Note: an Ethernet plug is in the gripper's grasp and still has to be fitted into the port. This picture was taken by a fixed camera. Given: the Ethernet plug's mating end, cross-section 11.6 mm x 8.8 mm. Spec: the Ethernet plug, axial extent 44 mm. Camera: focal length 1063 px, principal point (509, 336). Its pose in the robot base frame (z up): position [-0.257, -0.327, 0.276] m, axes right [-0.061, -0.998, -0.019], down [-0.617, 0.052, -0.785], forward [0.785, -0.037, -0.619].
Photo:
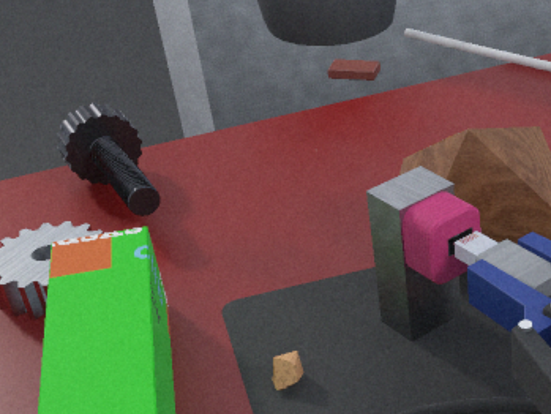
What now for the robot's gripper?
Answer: It's lined up and straight, so push it straight in.
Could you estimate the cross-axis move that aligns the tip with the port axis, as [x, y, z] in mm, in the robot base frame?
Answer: [-0.1, 0.1, -0.1]
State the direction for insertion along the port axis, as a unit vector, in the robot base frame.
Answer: [0.76, 0.65, 0.00]
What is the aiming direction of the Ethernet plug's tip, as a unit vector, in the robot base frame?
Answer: [0.76, 0.65, -0.01]
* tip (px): (465, 243)
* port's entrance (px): (460, 241)
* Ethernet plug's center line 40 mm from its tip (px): (538, 285)
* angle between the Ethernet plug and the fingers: 0.0°
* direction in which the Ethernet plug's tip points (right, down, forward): [-0.69, -0.43, 0.58]
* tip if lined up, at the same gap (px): (465, 244)
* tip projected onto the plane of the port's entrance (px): (461, 241)
